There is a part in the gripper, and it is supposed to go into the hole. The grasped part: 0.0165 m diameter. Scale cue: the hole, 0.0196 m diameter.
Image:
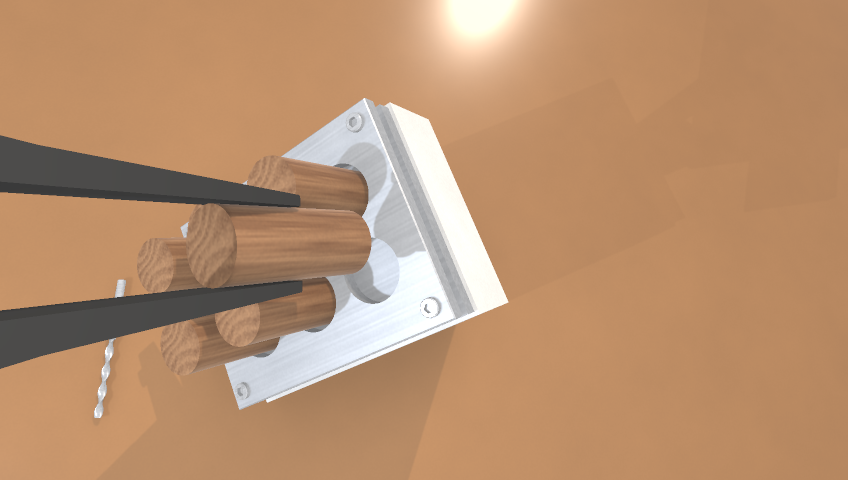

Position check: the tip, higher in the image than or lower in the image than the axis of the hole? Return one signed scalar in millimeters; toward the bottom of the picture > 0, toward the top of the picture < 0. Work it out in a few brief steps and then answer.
Tip at (346, 242), hole at (370, 270)
Gap along the axis ≈ 18.7 mm
Pushed straight in, it lands at (384, 241)
Its miss has a component of 28.3 px toward the top of the picture
Scale that way ≈ 3.42 px/mm
Offset = 28.3 / 3.42 = 8.3 mm
Answer: -8.3
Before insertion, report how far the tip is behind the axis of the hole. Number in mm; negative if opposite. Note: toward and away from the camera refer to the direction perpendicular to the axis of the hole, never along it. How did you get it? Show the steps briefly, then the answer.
Tip at (346, 242), hole at (370, 270)
Gap along the axis ≈ 18.7 mm
Pushed straight in, it lands at (384, 241)
Its miss has a component of 15.8 px toward the viewer
Scale that way ≈ 2.9 px/mm
Offset = 15.8 / 2.9 = 5.4 mm
Answer: -5.4
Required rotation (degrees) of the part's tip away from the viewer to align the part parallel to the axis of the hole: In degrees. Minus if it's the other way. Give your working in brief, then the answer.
If it were straight, the part would be seen about 36° from end-on
It's seen about 42° from end-on
Its back end leans 42 - 36 = 6° away from the viewer, so its tip points toward the viewer
Answer: 6
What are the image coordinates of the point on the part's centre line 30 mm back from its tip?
(248, 244)
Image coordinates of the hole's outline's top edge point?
(368, 237)
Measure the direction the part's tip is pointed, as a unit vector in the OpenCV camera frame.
[0.55, -0.01, 0.83]
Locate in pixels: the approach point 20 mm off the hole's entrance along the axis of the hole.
(328, 276)
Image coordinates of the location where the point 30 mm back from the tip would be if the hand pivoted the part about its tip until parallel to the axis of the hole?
(260, 245)
